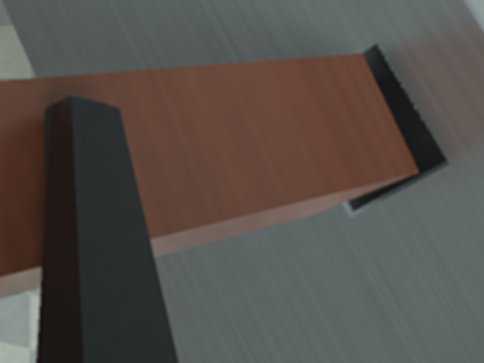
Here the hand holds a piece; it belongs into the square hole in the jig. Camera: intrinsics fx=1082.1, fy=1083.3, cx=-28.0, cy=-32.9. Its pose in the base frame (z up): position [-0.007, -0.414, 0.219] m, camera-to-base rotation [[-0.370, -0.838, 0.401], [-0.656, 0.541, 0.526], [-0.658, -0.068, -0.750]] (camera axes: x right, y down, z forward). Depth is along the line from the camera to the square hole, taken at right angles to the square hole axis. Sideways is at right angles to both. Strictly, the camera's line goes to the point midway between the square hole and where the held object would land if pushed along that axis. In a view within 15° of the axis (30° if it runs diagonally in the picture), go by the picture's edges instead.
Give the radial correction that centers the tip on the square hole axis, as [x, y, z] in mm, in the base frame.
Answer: [-0.2, 0.0, 0.0]
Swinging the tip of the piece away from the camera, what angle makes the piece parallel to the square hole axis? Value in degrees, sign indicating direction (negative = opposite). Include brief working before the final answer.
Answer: If it were straight, the piece would be seen about 39° from end-on
It's seen about 29° from end-on
Its tail end leans 39 - 29 = 10° towards the camera, so its tip points away from the camera
Answer: -10
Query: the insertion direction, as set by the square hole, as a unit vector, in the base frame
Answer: [0.00, -0.29, -0.96]
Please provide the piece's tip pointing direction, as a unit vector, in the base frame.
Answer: [-0.01, -0.11, -0.99]
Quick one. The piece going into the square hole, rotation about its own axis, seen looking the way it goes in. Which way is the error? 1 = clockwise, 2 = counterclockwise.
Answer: 1
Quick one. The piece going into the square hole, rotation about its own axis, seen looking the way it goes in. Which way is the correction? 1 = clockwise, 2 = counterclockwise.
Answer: 2
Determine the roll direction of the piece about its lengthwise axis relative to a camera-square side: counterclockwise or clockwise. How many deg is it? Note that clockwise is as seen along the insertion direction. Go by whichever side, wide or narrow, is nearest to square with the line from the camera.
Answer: 13° counterclockwise
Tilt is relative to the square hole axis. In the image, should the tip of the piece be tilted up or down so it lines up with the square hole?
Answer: up
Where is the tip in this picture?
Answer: (337, 135)
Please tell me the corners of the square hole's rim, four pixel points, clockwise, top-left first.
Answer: (289, 102), (373, 44), (444, 161), (350, 212)
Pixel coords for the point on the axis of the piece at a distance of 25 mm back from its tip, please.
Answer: (209, 157)
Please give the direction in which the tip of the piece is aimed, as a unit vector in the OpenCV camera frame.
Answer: [0.73, 0.02, 0.69]
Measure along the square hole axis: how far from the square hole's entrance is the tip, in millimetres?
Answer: 4.3 mm
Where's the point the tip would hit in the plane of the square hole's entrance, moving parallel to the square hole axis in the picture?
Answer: (360, 128)
